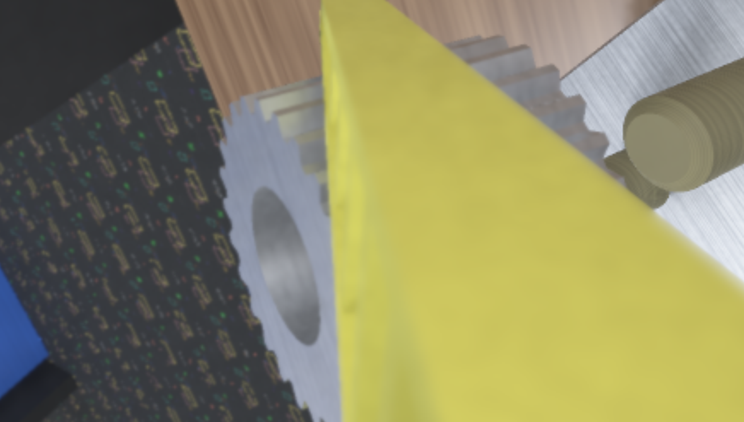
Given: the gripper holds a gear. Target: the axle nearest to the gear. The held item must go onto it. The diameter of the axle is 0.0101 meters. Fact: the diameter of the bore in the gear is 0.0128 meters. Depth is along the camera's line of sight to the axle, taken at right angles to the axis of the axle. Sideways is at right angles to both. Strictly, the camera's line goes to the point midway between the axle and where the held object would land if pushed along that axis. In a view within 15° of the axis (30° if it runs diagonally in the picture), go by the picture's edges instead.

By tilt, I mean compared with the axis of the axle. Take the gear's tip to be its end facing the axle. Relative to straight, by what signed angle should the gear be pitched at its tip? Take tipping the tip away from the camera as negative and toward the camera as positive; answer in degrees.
-8.3°
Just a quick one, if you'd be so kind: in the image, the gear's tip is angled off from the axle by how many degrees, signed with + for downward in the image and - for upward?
+4.5°
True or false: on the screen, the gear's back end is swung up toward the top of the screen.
True
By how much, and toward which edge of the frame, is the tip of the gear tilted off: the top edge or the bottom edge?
4.5° toward the bottom edge
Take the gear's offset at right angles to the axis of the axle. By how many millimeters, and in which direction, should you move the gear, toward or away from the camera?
2.3 mm away from the camera
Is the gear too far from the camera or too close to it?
Too close to the camera, by 2.3 mm.
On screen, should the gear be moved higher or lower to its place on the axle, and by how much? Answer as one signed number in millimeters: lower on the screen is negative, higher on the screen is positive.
-2.0 mm
